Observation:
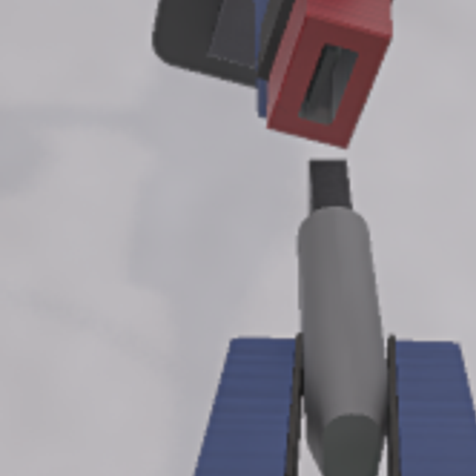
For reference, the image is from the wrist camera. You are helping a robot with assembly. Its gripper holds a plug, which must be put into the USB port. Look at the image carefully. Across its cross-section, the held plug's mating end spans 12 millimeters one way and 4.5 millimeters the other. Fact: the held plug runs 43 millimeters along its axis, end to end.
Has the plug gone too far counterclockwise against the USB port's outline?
Yes
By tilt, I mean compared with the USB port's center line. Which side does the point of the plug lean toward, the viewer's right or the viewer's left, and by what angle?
The viewer's left, 3°
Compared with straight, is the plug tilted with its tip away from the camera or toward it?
It's tilted with its tip away from the camera.
